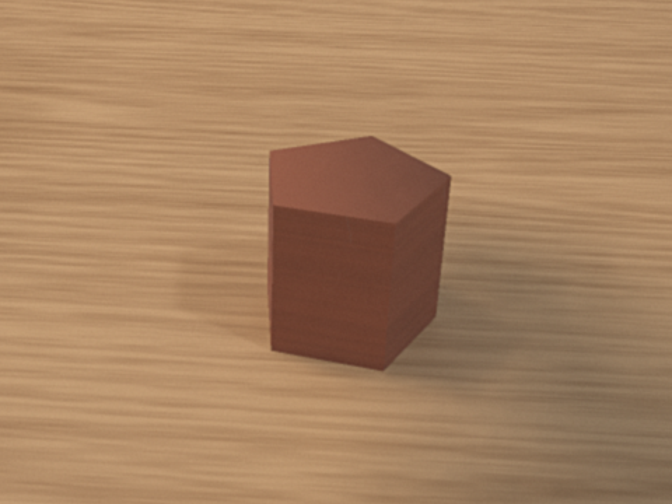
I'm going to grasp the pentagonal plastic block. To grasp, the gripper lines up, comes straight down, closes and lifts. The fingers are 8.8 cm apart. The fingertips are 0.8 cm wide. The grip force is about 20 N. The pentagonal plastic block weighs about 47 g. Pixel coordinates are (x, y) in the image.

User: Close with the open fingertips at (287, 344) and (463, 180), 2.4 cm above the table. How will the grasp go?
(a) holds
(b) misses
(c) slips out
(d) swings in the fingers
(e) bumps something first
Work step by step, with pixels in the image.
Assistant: Way in: clear.
The fingers overlap it by 1.6 cm from their tips.
Width at the pads: 3.4 cm
Once gripped, the pads press on it about 20° from head-on.
Weight: about 47 g
Center of mass: (347, 249), 1.1 cm horizontally from the middle of where it's gripped
The pads can hold that.
Answer: a
